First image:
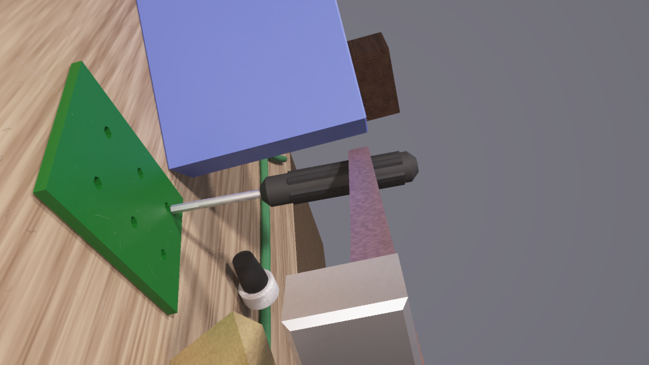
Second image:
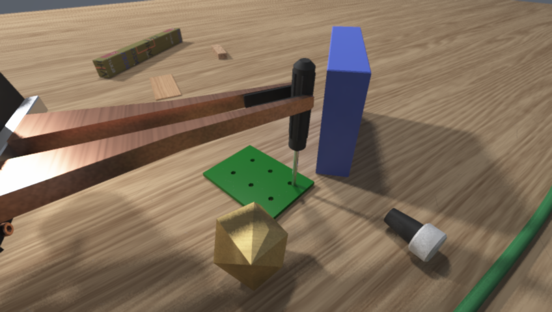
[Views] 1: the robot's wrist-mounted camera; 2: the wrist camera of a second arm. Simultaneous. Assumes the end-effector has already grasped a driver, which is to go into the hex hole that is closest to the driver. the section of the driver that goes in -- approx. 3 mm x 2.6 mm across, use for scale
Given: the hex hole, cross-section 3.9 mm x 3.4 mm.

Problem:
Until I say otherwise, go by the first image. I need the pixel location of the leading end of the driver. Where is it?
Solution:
(171, 209)
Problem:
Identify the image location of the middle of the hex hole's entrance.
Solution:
(167, 207)
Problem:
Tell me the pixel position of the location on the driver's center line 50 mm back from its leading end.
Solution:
(316, 183)
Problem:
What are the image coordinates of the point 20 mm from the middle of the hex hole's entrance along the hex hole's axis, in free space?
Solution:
(224, 192)
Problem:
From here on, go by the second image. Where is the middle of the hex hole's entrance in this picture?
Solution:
(290, 183)
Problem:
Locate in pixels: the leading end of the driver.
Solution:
(293, 184)
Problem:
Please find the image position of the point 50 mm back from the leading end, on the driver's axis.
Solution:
(299, 121)
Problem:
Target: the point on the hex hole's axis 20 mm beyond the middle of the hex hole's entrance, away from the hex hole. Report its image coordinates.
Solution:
(290, 160)
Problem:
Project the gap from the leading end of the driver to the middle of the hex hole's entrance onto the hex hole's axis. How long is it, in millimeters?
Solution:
0 mm
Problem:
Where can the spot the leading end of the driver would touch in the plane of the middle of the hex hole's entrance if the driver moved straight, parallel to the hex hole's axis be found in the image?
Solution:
(293, 184)
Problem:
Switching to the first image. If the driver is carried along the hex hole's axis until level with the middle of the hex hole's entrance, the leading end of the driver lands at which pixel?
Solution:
(170, 209)
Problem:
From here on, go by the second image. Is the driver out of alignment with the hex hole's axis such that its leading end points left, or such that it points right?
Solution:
Left
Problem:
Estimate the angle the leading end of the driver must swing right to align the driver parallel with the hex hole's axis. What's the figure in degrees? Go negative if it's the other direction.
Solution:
+2
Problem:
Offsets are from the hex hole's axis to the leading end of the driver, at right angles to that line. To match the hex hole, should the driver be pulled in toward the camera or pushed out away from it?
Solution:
Pushed out
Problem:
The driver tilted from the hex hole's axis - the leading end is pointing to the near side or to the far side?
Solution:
Far side
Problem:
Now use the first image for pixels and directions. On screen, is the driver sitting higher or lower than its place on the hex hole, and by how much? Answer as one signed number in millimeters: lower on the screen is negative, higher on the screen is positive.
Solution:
-1 mm
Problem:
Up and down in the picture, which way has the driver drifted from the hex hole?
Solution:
Down
